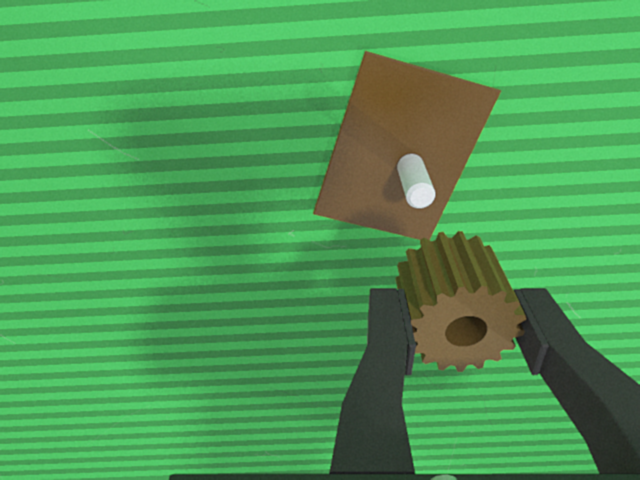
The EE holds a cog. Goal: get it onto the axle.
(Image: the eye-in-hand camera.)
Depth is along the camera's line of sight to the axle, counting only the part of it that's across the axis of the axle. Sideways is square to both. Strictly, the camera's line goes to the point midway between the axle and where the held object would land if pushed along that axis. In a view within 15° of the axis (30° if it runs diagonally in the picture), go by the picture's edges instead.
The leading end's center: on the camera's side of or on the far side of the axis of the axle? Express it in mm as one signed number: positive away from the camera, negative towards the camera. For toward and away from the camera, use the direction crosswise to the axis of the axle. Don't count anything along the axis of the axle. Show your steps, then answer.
Leading end at (446, 273), axle at (421, 197)
Gap along the axis ≈ 41.8 mm
Pushed straight on, it lands at (421, 201)
Its miss has a component of 3.4 px away from the camera
Scale that way ≈ 2.43 px/mm
Offset = 3.4 / 2.43 = 1.4 mm
So: 1.4
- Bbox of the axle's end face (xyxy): [410, 188, 431, 206]
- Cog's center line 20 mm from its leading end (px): (462, 320)
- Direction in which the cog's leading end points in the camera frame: [0.00, -0.56, 0.83]
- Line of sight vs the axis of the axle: 31°
